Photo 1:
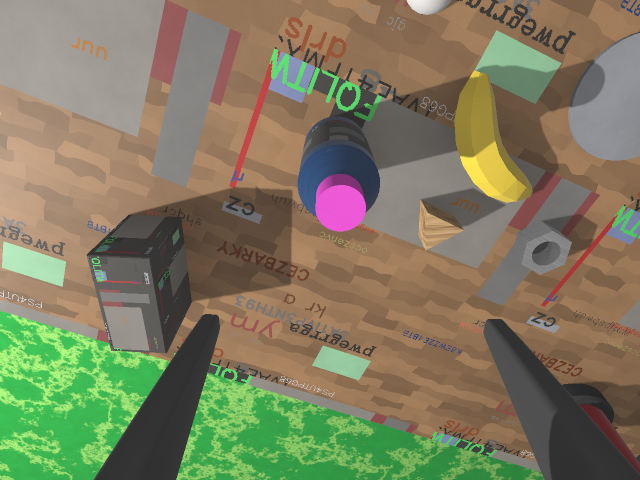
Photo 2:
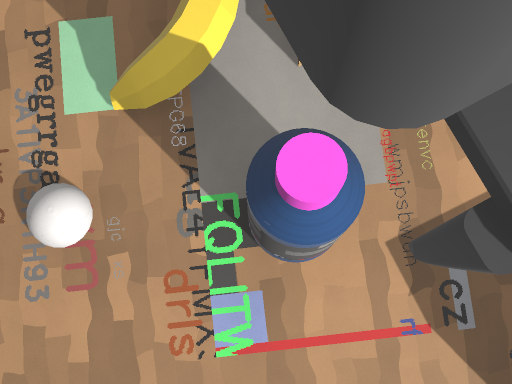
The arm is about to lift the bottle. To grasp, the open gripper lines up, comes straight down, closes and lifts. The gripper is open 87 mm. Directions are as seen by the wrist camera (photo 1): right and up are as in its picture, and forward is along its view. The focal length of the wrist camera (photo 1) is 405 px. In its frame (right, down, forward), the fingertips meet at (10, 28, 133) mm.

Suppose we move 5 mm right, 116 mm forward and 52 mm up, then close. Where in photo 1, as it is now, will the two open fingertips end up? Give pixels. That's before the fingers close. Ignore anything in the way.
(274, 199) and (415, 201)

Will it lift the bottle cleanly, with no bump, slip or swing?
Yes.

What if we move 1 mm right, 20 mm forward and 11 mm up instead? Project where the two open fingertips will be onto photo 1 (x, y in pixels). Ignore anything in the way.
(236, 281) and (466, 285)

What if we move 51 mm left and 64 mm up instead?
(65, 128) and (330, 131)

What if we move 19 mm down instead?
(219, 380) and (484, 385)

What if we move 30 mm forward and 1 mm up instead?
(237, 304) and (454, 308)

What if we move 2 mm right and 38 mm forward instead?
(247, 303) and (452, 307)

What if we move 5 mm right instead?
(234, 322) and (499, 326)

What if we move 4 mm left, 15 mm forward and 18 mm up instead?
(217, 263) and (455, 267)
